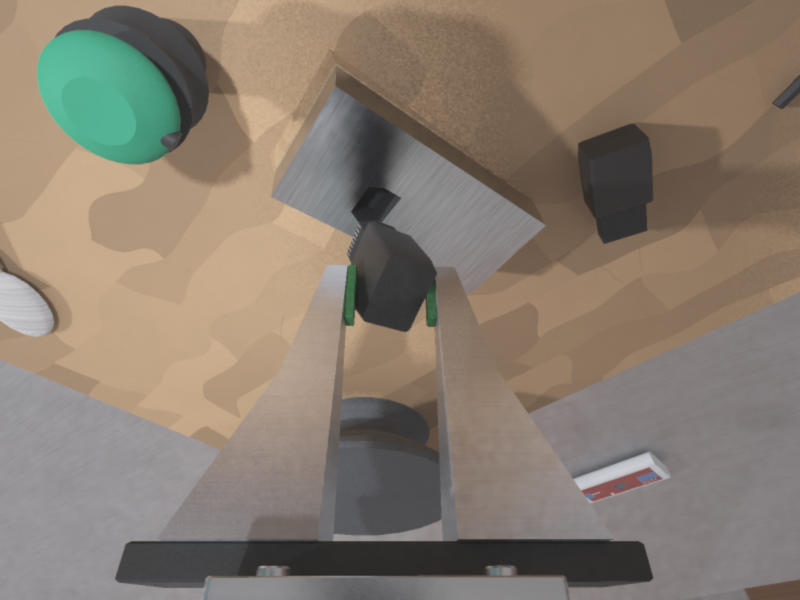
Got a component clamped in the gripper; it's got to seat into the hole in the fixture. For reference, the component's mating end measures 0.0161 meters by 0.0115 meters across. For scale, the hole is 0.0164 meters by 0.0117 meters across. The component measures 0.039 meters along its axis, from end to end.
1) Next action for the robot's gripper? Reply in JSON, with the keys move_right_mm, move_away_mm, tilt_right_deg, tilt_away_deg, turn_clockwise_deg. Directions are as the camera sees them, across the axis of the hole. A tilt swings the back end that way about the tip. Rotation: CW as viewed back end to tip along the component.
{"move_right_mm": 2.7, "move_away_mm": -5.1, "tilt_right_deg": -10, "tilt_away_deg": 18, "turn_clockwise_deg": 8}
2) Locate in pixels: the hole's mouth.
(374, 207)
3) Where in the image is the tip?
(368, 243)
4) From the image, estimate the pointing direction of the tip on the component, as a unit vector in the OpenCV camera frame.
[-0.26, -0.45, 0.85]
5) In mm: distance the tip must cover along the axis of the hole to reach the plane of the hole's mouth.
12.9 mm
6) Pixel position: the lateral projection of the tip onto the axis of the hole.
(376, 230)
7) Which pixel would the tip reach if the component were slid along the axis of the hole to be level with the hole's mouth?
(367, 220)
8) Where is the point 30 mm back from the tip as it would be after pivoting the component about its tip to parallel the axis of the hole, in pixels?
(373, 309)
